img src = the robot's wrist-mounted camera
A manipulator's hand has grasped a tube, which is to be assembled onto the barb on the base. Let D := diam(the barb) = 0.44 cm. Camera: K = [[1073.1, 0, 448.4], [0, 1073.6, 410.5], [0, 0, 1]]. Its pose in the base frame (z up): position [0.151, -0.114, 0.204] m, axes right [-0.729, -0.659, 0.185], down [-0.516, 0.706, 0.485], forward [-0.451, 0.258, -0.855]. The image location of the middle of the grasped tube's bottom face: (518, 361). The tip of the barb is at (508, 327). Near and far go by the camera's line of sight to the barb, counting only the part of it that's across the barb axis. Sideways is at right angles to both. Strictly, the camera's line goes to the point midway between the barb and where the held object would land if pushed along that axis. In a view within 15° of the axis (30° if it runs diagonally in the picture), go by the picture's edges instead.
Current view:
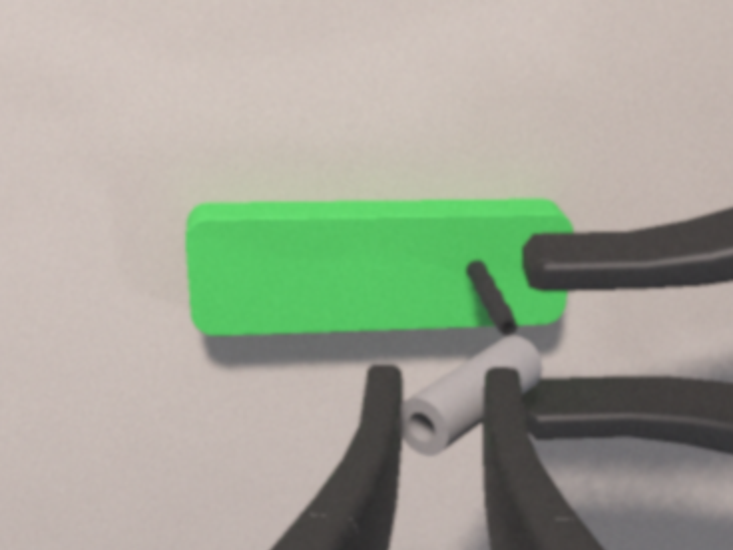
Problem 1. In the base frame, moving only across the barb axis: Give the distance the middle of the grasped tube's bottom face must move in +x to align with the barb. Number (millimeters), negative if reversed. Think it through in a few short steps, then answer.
Move right ≈ 1.2 mm, along [-0.35, -0.94, 0.00]
Move away from the camera ≈ 0.7 mm, along [-0.94, 0.35, 0.00]
x: 1.2 × -0.35 + 0.7 × -0.94 = -1.1 mm
So: -1.1

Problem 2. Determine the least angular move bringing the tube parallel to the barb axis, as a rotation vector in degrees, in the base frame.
[28, -35, 0]

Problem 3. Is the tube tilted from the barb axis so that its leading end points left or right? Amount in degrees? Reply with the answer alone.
37° right

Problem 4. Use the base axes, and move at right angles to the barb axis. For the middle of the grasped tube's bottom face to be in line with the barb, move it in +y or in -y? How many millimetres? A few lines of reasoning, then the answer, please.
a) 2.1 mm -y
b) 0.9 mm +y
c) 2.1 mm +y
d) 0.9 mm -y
Move right ≈ 1.2 mm, along [-0.35, -0.94, 0.00]
Move away from the camera ≈ 0.7 mm, along [-0.94, 0.35, 0.00]
y: 1.2 × -0.94 + 0.7 × 0.35 = -0.9 mm
So: d

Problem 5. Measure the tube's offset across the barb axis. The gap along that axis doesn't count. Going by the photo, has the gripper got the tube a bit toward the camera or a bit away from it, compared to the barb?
A bit toward the camera, 0.7 mm.

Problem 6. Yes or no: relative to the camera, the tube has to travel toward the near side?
No

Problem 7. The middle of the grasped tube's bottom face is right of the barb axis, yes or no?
No

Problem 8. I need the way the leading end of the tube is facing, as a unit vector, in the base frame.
[-0.54, -0.44, -0.71]

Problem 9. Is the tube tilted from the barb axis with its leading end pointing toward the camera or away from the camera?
Away

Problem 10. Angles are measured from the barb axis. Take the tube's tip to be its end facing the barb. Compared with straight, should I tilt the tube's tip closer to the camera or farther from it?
Closer to the camera.

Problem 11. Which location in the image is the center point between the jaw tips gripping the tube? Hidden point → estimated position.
(442, 403)

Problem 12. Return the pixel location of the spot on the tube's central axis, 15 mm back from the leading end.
(469, 395)

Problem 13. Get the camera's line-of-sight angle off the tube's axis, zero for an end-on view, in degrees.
38

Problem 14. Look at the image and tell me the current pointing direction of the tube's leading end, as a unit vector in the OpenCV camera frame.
[0.56, -0.38, 0.74]

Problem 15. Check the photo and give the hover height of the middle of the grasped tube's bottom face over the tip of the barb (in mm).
13.3

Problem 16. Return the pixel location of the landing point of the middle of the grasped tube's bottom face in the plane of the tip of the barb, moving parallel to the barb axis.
(500, 328)
